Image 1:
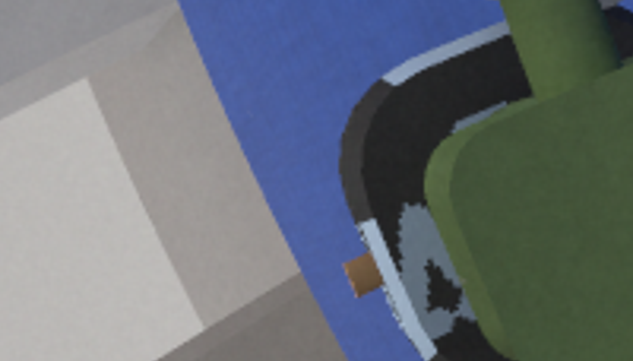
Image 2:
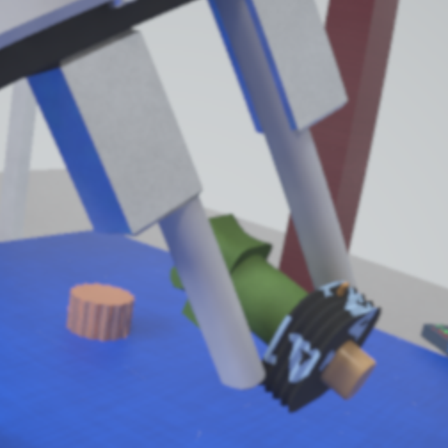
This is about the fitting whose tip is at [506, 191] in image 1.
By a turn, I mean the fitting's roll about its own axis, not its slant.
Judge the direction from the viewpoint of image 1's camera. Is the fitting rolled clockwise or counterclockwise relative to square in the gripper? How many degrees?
counterclockwise, 24 degrees
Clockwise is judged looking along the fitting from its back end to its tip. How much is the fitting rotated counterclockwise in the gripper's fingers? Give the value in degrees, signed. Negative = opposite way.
24
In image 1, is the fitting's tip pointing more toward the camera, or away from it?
away
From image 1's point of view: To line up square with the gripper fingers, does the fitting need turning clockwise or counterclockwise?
clockwise
